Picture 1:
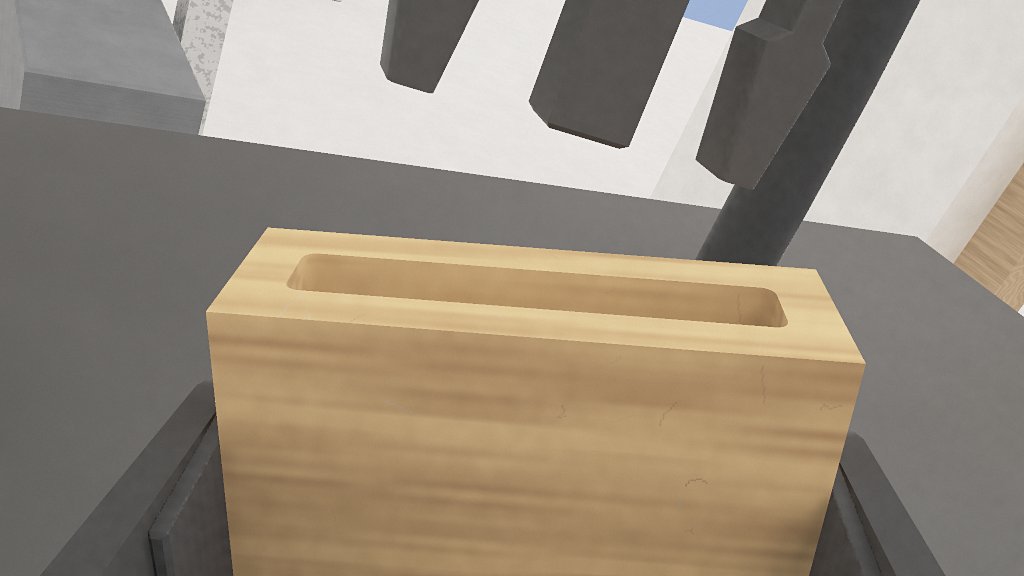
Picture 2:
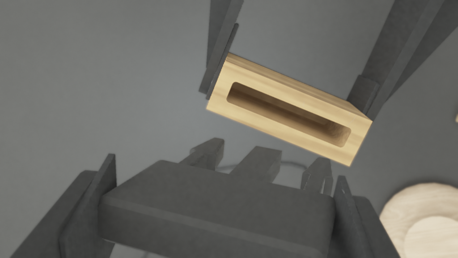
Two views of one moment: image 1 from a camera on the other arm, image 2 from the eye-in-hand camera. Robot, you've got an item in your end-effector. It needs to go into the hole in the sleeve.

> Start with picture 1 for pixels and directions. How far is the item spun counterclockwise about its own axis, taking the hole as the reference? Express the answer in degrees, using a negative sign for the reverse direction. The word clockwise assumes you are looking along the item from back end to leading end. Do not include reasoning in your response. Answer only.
+17

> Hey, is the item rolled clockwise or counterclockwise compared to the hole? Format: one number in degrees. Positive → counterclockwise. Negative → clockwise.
+17

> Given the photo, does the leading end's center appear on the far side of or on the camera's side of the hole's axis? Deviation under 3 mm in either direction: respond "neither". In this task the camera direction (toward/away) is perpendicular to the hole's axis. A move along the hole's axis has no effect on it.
Far side

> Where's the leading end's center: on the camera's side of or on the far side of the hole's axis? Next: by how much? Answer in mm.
Far side, 11.6 mm

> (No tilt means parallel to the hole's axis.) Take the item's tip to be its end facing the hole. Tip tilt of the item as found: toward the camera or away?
As found, the tip is tilted 6° toward the camera.

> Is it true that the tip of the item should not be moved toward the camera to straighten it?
Yes

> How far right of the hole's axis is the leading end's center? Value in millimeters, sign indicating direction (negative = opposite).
+2.0

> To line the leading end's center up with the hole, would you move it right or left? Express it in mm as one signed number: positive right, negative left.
-2.0

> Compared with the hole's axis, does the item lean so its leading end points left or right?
Left

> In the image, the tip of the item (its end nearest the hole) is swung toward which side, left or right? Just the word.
left
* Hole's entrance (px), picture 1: [536, 288]
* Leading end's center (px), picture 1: [575, 129]
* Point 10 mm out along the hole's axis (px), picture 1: [546, 164]
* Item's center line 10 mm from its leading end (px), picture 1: [621, 11]
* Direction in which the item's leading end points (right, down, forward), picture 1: [-0.34, 0.87, 0.36]
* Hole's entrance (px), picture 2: [289, 115]
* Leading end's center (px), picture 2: [268, 157]
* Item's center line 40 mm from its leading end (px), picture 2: [217, 221]
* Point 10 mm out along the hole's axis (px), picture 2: [293, 123]
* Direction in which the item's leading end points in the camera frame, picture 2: [0.32, -0.23, 0.92]
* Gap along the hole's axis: 9.2 mm
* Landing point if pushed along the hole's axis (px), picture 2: [266, 147]
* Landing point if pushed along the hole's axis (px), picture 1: [566, 230]

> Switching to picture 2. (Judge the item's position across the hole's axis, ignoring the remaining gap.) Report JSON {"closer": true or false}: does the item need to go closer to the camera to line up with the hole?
{"closer": true}

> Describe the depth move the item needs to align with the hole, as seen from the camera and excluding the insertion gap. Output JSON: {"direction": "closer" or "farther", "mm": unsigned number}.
{"direction": "closer", "mm": 7.4}
